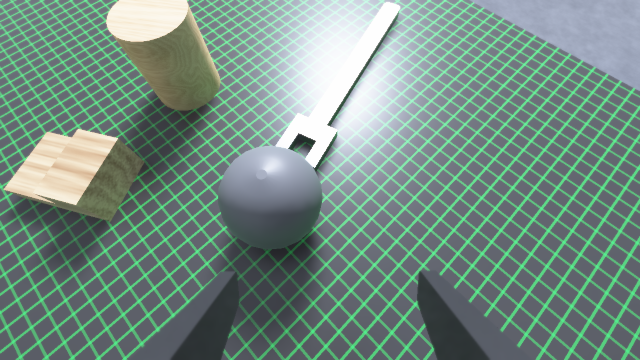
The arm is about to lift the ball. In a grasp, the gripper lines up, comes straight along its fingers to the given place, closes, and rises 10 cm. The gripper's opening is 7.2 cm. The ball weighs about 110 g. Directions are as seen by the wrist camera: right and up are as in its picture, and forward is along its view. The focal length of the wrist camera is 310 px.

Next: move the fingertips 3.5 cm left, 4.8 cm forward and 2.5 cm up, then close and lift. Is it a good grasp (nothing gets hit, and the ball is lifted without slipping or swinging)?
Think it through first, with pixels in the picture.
Open fingertips: (197, 211) and (326, 210)
Their height above the table: 6.9 cm
Way in: clear.
Between the pads: nothing. They close 0.6 cm short of it.
Answer: No

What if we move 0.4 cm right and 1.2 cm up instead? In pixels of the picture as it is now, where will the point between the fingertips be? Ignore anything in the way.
(337, 255)

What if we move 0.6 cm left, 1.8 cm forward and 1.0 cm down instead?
(312, 294)

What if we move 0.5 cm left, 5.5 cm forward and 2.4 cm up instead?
(316, 211)

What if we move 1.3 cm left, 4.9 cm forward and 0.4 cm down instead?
(301, 263)

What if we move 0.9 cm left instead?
(303, 285)

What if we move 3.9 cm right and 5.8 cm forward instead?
(391, 252)

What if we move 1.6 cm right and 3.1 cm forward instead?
(358, 265)
